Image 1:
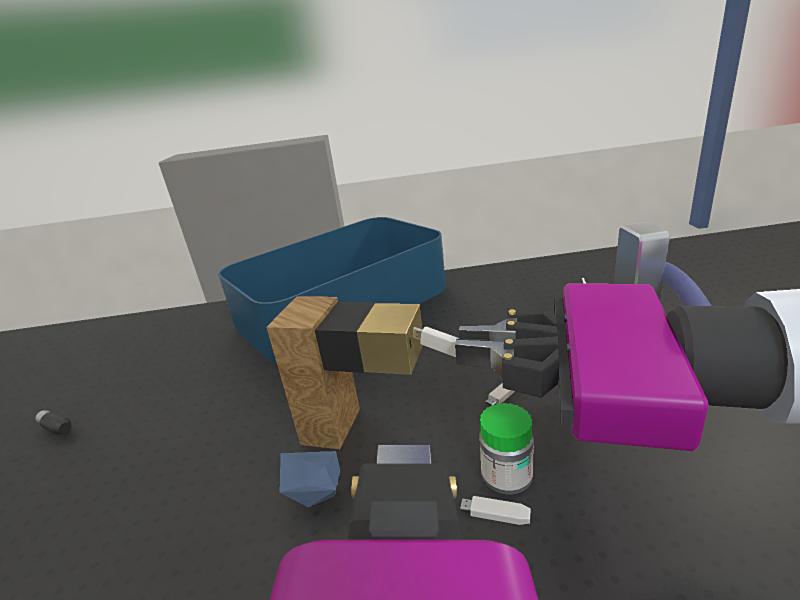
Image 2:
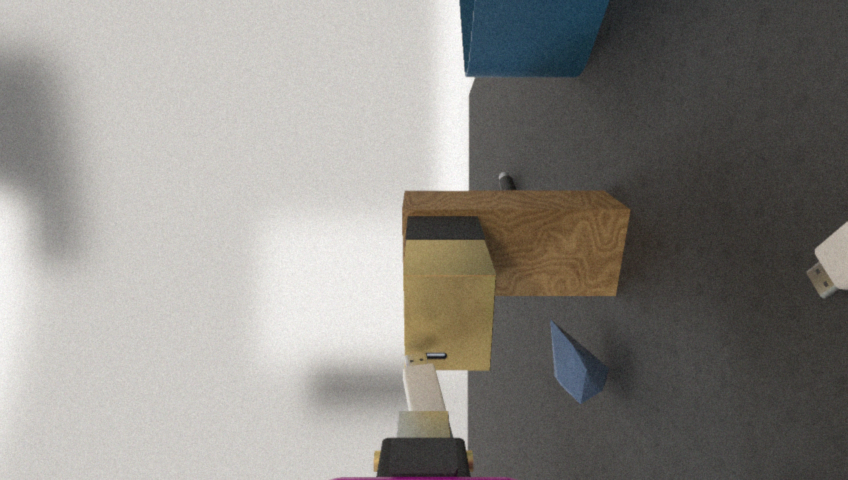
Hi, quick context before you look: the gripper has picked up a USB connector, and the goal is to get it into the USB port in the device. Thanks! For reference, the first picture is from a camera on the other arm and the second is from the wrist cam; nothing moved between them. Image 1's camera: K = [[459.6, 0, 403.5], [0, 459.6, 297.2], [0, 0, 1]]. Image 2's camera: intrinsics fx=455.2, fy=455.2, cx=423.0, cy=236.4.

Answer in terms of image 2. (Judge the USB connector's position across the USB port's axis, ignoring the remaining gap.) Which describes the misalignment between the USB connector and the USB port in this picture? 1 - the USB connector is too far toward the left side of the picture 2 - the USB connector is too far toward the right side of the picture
1
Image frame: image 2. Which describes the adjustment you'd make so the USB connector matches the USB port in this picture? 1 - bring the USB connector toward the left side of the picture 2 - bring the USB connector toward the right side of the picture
2
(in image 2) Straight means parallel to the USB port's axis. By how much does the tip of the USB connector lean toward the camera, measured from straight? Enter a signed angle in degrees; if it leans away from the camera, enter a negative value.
14.3°
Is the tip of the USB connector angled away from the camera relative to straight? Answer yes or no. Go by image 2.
no
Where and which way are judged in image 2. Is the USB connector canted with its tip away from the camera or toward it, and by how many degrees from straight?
Tip toward the camera, 14.3°
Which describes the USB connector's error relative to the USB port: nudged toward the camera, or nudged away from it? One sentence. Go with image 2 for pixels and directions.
It's nudged toward the camera.
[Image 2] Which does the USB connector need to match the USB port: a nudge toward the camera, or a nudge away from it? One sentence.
It needs a nudge away from the camera.
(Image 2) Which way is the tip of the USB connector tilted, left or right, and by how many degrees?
Left, 10.8 degrees
